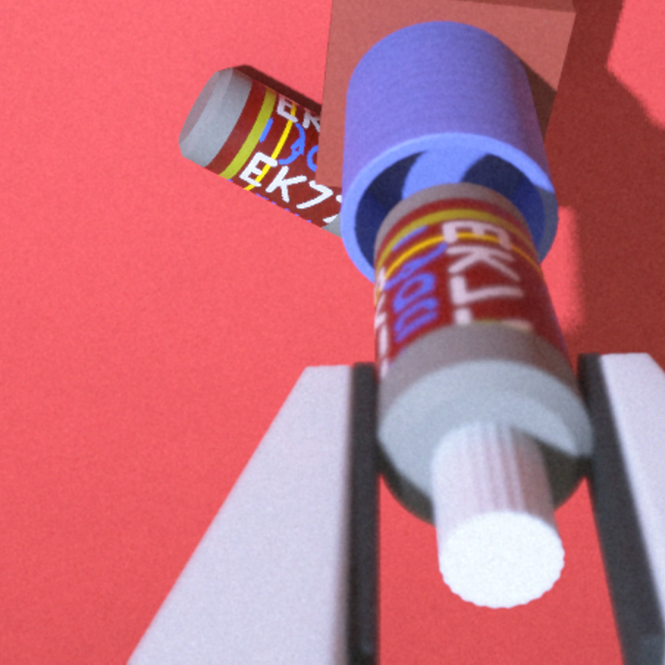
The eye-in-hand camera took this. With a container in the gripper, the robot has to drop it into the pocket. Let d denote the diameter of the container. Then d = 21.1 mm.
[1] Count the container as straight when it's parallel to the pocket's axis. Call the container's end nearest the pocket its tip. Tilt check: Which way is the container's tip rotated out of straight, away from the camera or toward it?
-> The tip is rotated 10.6° away from the camera.

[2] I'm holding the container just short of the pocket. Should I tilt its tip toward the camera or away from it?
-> Toward the camera.

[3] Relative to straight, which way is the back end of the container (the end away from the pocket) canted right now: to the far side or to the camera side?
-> Camera side

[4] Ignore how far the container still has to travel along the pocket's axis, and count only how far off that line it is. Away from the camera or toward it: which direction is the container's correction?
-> Away from the camera.

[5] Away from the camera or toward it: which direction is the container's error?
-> Toward the camera.

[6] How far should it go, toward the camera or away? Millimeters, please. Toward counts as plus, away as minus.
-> -4 mm

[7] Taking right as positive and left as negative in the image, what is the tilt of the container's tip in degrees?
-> -1.7°
